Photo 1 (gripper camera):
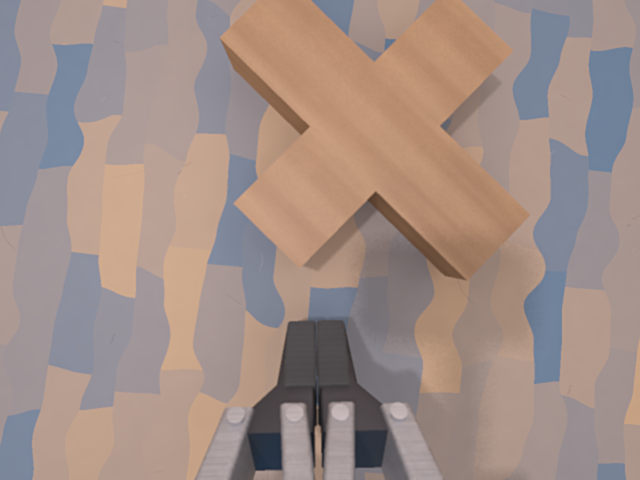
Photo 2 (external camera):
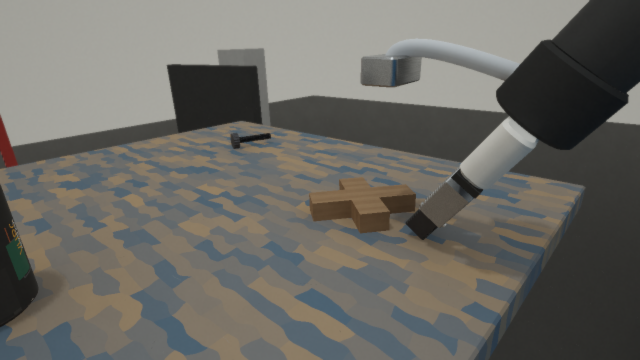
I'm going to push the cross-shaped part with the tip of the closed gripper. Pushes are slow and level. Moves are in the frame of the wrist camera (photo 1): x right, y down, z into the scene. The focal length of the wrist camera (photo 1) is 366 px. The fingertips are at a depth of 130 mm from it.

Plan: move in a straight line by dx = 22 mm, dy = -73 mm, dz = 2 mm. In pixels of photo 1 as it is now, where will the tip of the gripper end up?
[378, 137]

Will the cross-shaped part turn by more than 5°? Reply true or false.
false

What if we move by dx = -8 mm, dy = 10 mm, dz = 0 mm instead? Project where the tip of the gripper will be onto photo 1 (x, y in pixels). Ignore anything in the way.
[294, 371]
